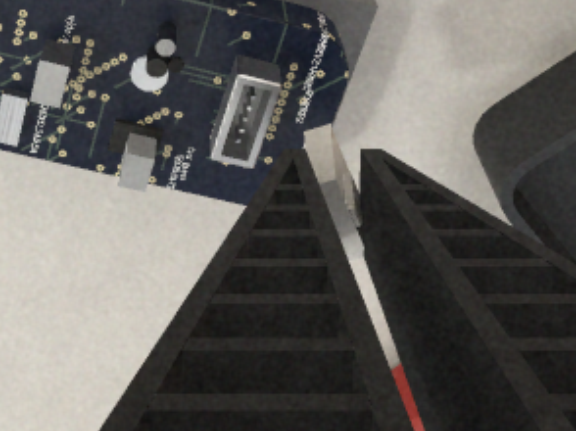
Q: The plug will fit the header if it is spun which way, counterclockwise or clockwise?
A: clockwise
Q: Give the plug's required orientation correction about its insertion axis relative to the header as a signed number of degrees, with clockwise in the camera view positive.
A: 37°
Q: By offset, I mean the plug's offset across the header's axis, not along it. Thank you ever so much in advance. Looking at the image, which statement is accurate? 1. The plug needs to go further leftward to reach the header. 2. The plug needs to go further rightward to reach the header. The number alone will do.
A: 1
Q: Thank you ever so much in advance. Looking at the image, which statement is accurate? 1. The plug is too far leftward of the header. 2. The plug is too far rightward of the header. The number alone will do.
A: 2
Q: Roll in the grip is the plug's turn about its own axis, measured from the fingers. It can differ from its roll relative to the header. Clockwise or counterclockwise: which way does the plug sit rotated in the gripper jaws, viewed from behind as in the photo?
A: Counterclockwise
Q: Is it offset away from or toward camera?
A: Away
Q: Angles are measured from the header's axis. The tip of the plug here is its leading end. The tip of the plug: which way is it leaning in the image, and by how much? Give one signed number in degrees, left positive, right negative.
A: -4°
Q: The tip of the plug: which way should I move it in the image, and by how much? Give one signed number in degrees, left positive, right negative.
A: 4°
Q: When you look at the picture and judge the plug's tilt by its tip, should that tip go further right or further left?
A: The tip should go further left.
